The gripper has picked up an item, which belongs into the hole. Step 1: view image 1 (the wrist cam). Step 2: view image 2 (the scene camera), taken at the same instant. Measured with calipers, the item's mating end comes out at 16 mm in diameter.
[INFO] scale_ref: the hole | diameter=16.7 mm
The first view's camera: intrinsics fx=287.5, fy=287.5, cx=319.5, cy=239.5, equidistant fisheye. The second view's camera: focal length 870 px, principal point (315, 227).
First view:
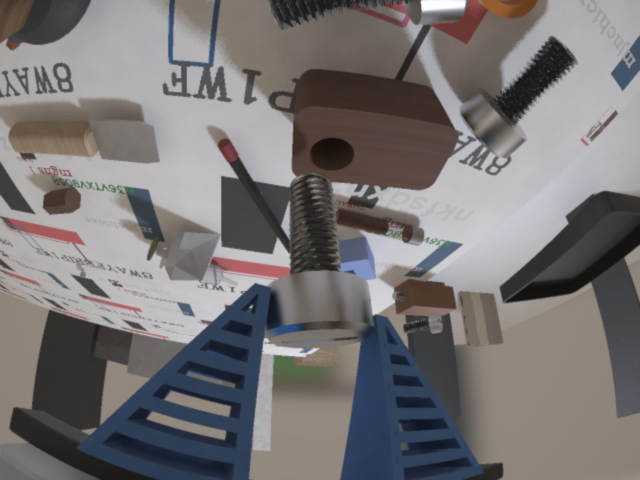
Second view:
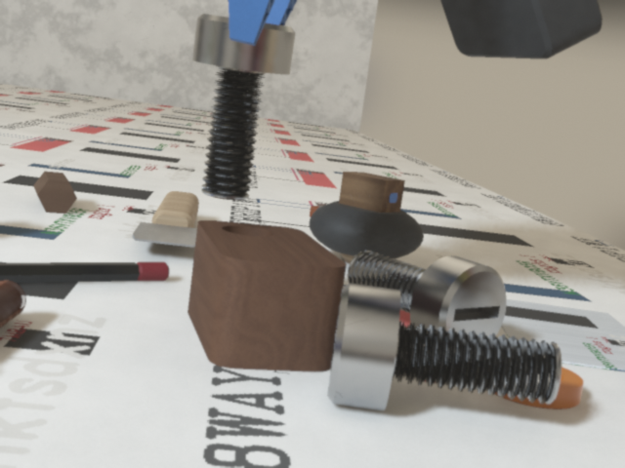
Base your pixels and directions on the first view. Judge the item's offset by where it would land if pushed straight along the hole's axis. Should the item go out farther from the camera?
No
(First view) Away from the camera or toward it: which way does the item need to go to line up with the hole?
toward
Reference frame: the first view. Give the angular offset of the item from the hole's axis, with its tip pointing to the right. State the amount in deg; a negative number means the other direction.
-3.7
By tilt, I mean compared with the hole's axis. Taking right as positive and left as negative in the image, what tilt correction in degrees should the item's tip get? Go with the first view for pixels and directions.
3.7°
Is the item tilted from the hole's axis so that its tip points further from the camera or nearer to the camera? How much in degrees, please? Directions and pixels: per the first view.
Nearer, 0.6°
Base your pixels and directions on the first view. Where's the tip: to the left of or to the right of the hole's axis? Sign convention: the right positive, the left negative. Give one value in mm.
-8
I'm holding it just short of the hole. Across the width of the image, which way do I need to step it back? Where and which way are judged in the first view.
To the right.
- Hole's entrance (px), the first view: (331, 154)
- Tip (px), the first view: (311, 186)
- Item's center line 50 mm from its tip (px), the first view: (318, 322)
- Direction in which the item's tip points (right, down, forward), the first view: [-0.06, -0.86, 0.51]
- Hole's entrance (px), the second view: (247, 230)
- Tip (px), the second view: (225, 194)
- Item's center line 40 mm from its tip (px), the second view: (240, 69)
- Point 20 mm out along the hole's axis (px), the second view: (255, 168)
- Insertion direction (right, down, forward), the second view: [-0.13, 0.98, 0.15]
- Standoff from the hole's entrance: 10 mm
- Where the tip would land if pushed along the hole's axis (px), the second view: (221, 224)
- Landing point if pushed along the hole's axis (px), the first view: (311, 167)
